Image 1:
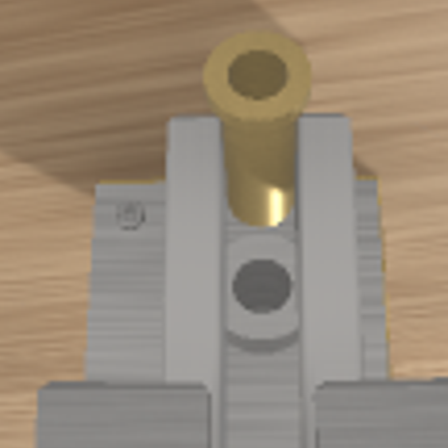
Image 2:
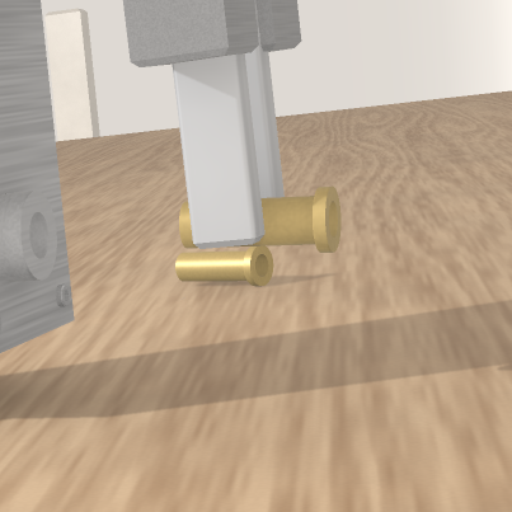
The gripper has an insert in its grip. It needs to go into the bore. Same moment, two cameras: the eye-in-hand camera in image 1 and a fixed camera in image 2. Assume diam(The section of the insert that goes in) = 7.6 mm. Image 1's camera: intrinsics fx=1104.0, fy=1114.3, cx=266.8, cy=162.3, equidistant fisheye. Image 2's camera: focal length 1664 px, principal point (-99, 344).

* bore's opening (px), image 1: (262, 286)
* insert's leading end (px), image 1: (260, 197)
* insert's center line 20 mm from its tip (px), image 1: (258, 96)
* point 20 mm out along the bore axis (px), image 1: (261, 221)
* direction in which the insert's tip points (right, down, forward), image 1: [0.01, 0.51, 0.86]
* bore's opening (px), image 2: (39, 235)
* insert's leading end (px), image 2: (186, 224)
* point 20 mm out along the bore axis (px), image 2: (150, 227)
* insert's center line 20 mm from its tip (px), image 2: (309, 220)
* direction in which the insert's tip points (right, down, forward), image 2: [-0.88, 0.00, 0.47]
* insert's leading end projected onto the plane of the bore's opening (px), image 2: (39, 235)
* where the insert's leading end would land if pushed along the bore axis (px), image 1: (262, 285)
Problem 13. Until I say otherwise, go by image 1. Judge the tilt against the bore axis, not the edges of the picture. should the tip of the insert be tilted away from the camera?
yes
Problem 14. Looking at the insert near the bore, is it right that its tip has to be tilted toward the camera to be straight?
No
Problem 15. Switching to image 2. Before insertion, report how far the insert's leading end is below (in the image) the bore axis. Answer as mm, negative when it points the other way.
0.1
